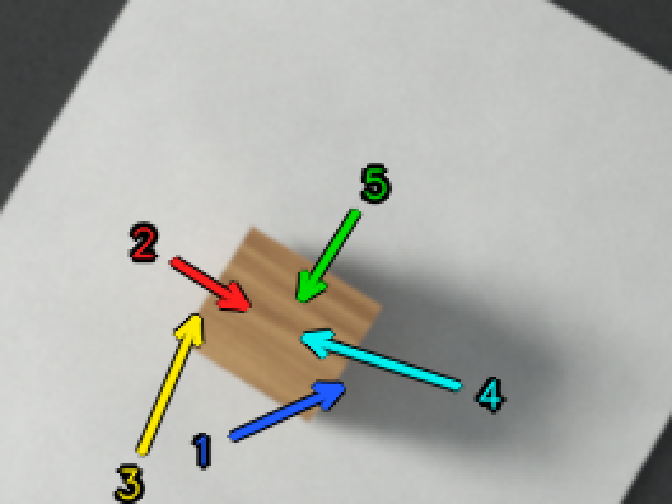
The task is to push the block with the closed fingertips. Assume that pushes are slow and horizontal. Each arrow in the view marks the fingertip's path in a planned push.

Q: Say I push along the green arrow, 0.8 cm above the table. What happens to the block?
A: It slides along with almost no turn.
